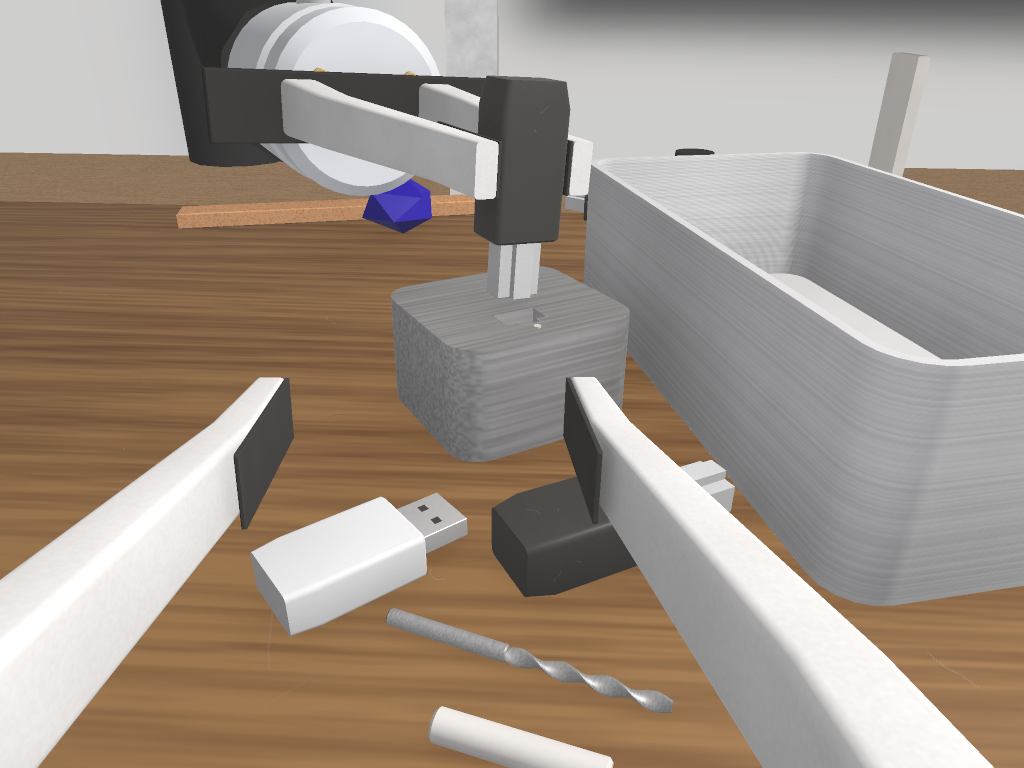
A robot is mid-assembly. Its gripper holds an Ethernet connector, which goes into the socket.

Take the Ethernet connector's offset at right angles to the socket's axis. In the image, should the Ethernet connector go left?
No
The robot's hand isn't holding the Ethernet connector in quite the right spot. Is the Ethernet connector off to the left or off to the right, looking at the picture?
It's off to the left.
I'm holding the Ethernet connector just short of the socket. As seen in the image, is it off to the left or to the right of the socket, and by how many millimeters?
To the left, 2.4 mm
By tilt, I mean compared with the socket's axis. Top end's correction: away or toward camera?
toward
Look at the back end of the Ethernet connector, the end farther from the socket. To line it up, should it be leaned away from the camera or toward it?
Toward it
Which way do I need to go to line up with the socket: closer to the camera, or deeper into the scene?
Closer to the camera.
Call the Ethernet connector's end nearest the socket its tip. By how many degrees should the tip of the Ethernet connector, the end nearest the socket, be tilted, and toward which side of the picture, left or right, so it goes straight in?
3° to the right
